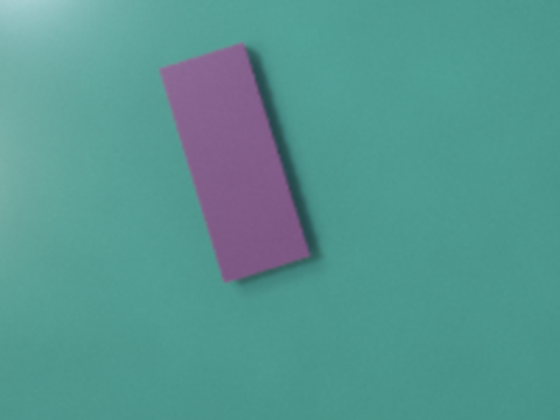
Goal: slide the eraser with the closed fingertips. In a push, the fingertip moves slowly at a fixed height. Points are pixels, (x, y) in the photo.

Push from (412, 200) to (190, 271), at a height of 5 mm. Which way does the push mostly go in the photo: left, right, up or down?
left

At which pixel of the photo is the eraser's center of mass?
(234, 160)

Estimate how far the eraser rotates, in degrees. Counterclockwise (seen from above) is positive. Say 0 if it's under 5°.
-56
